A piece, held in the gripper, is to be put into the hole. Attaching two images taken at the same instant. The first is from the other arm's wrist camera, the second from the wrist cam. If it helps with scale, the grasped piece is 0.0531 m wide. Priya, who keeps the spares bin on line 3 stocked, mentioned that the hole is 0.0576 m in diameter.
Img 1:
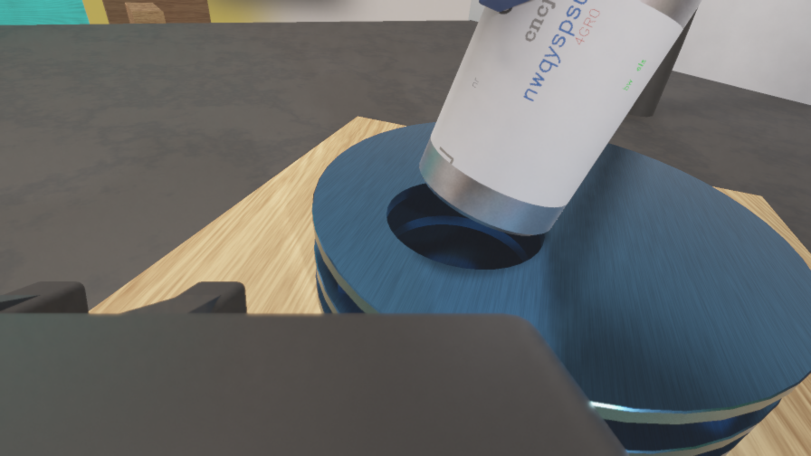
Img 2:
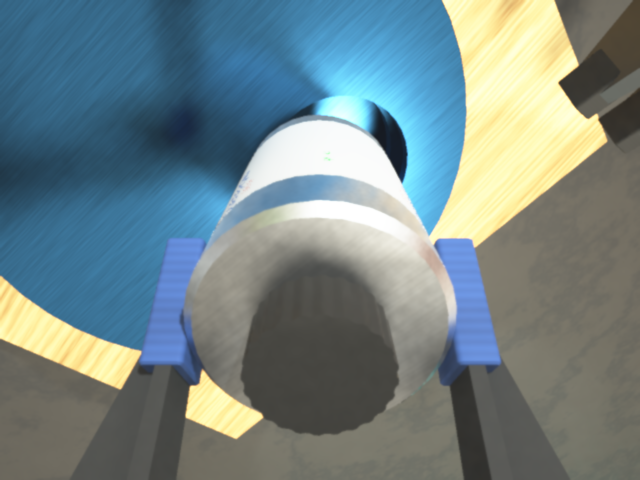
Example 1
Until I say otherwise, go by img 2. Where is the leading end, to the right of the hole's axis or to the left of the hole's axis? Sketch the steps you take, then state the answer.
Leading end at (320, 187), hole at (338, 172)
Gap along the axis ≈ 6.9 mm
Pushed straight in, it lands at (315, 179)
Its miss has a component of 23.2 px to the left
Scale that way ≈ 2.52 px/mm
Offset = 23.2 / 2.52 = 9.2 mm
Answer: left

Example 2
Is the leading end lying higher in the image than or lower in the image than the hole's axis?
lower

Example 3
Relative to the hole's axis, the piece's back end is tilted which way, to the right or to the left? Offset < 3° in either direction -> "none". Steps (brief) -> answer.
Leading end at (320, 187)
50 mm back along its center line: (320, 248)
If it were straight, that would be at (366, 262)
The difference has a component of 45.0 px to the left
At about 3.55 px/mm, that's 45.0 / 3.55 = 12.7 mm
Its back end leans asin(12.7 / 50) = 15° that way, so its leading end points to the right
Answer: left

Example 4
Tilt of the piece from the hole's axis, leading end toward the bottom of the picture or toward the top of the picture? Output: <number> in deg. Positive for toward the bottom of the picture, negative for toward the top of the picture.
6

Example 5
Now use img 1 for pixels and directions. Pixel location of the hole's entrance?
(464, 218)

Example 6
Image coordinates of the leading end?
(483, 194)

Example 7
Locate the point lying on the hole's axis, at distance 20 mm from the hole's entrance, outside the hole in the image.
(474, 169)

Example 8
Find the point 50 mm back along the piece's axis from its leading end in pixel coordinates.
(555, 60)

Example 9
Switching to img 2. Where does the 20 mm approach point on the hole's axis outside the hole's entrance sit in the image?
(355, 194)

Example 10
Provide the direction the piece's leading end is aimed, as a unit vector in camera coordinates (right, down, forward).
[0.00, -0.44, 0.90]

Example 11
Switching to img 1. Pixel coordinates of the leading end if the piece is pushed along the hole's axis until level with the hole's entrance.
(480, 210)

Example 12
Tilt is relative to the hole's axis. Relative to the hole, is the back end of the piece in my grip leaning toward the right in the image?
Yes

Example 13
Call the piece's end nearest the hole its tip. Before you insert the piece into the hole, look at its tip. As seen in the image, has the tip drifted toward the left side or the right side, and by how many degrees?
The left side, 15 degrees
